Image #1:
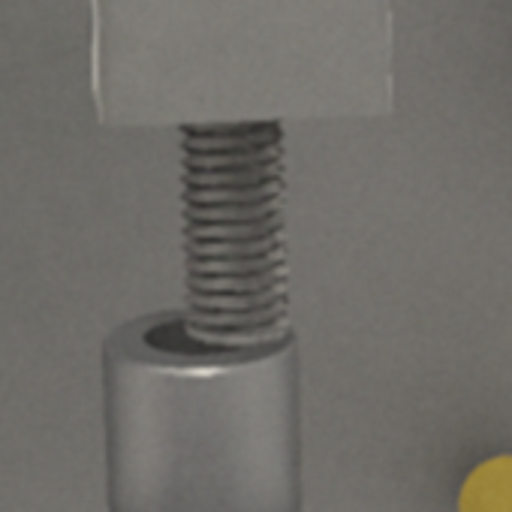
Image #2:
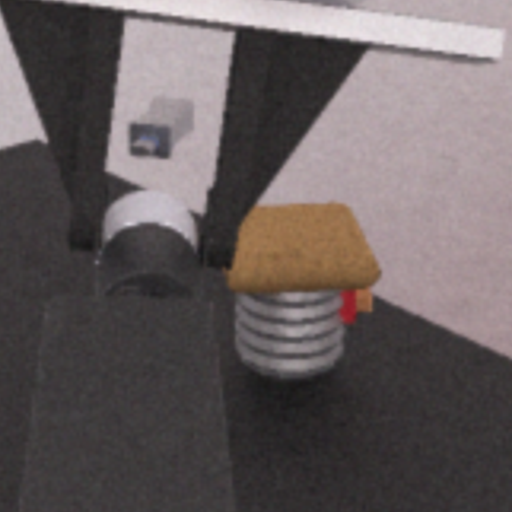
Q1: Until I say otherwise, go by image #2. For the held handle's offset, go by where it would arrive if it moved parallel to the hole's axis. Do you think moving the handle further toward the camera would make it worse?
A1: Yes
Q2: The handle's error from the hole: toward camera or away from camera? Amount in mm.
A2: Toward camera, 2.4 mm.
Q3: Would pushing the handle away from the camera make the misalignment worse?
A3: No
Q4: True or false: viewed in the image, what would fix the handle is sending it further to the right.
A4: True
